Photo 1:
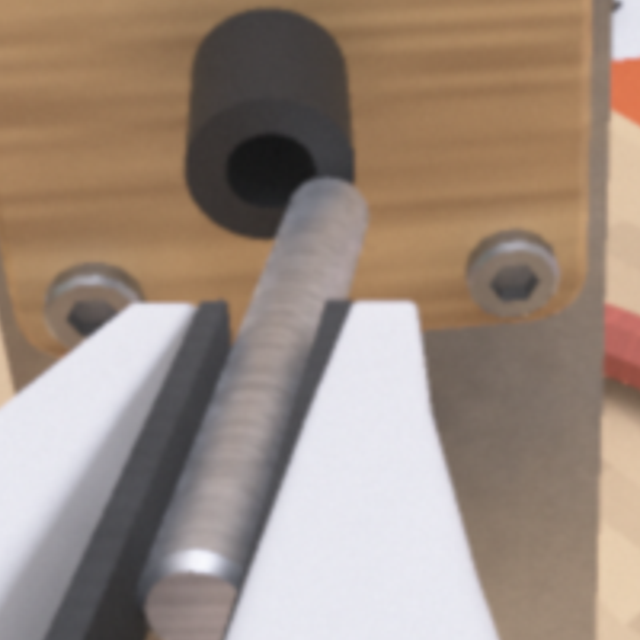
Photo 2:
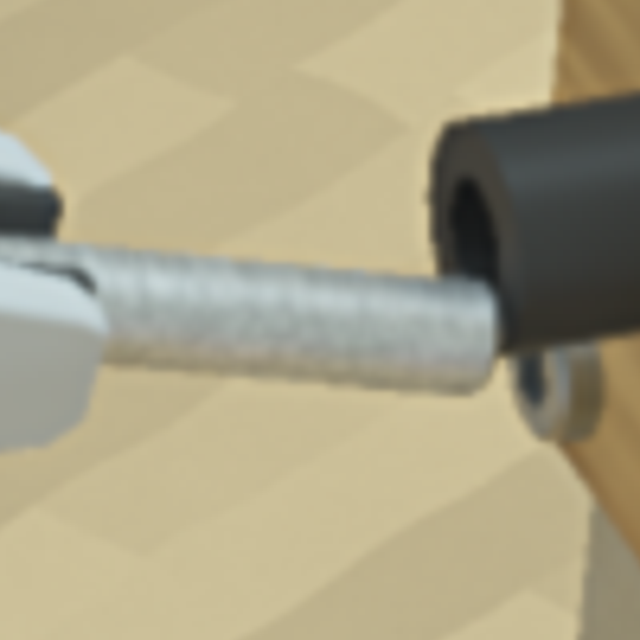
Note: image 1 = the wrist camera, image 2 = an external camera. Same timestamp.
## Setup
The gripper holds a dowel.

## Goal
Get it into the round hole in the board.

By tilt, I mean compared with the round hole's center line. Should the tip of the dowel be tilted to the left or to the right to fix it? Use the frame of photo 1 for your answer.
The tip should be tilted to the left.
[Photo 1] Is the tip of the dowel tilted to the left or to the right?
The tip is tilted to the right.
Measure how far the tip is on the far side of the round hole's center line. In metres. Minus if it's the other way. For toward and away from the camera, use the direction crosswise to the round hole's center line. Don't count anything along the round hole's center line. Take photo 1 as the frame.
0.0025
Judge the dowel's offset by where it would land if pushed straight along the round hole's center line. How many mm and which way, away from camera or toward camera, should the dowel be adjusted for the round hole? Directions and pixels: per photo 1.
2.5 mm toward the camera.
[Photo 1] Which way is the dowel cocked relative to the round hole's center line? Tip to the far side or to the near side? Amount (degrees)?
Far side, 10.2°
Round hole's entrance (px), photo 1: (270, 171)
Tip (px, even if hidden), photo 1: (330, 211)
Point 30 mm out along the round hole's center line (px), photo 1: (273, 546)
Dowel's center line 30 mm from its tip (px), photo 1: (234, 495)
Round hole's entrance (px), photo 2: (473, 239)
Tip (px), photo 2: (485, 341)
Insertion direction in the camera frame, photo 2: [0.93, -0.17, 0.32]
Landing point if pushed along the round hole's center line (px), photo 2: (499, 338)
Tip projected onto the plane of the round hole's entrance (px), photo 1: (329, 206)
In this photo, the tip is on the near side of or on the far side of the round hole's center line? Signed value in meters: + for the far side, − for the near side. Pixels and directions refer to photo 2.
-0.0010
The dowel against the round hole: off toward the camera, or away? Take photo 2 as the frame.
toward the camera
